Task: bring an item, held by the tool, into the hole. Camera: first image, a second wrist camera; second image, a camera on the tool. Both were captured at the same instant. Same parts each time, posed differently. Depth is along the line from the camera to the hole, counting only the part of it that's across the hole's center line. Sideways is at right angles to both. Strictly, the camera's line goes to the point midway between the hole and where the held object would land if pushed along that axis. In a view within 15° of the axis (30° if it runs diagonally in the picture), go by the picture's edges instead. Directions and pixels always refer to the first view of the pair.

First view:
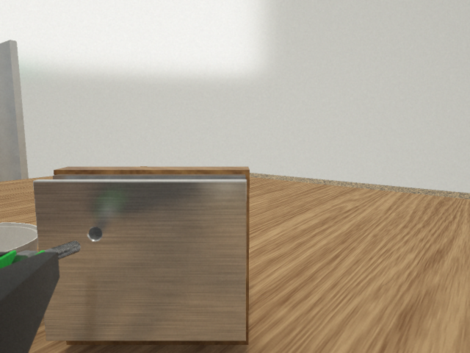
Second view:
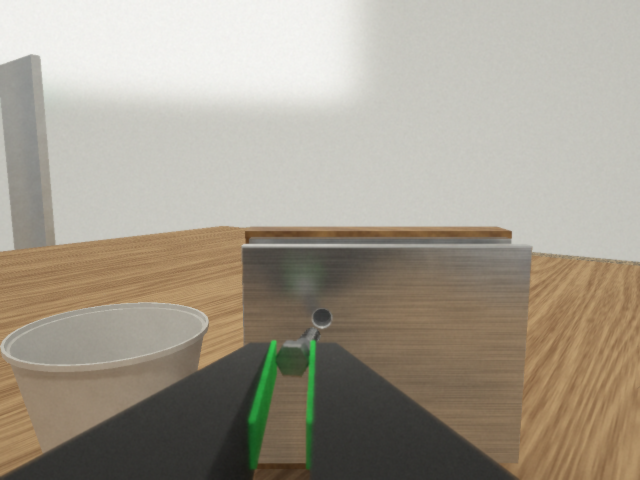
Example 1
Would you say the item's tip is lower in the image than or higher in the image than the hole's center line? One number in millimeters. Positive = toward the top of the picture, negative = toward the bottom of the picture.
-1.3

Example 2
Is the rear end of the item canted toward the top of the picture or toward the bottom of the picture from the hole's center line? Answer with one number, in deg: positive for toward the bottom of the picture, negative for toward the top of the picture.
-7

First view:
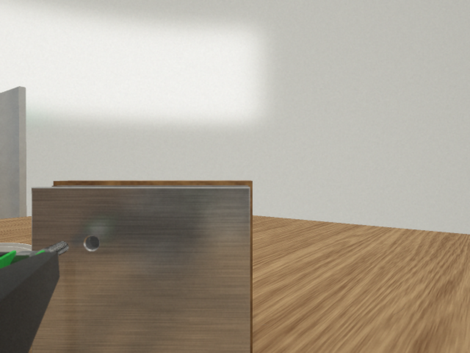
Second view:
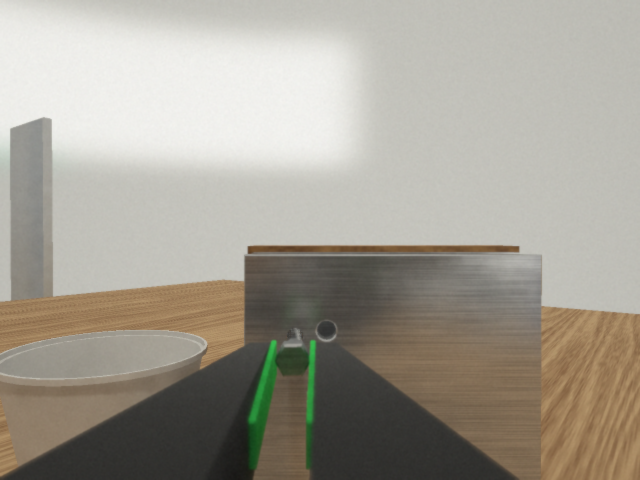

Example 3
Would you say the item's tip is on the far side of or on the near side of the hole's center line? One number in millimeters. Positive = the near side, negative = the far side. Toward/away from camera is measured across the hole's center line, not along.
-8.8

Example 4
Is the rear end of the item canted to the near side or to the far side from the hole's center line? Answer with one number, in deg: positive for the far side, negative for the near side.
-2

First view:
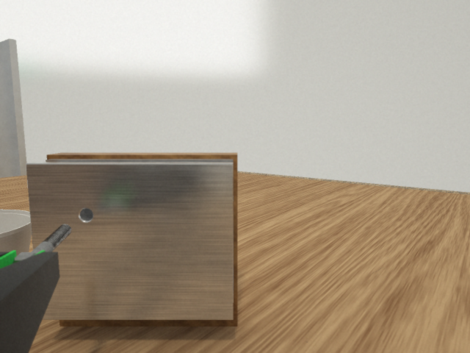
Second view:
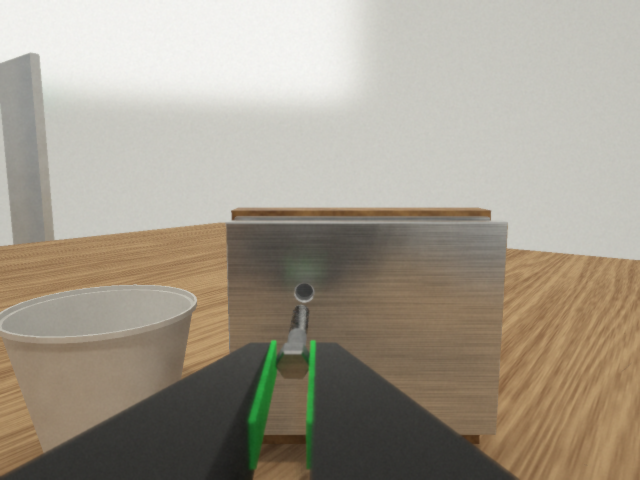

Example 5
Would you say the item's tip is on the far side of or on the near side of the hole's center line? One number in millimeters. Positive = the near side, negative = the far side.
-0.8

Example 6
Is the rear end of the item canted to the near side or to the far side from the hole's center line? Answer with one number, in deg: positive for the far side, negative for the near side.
7

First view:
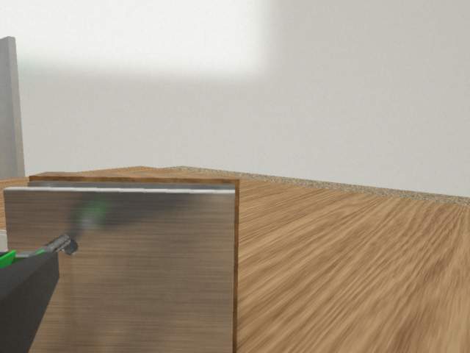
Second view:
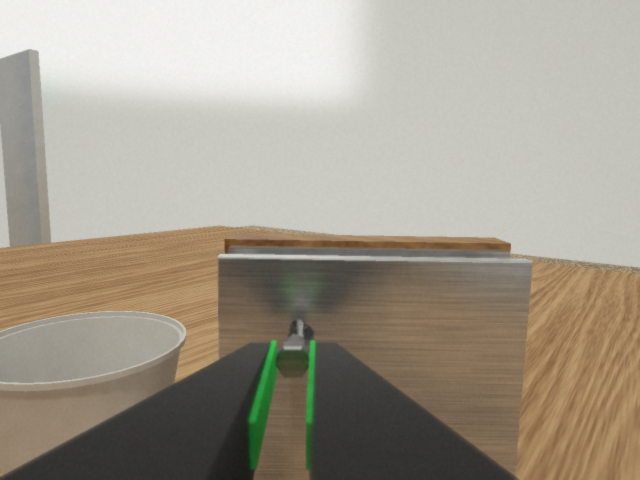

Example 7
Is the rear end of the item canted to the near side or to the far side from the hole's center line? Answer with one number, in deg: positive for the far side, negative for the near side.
-1
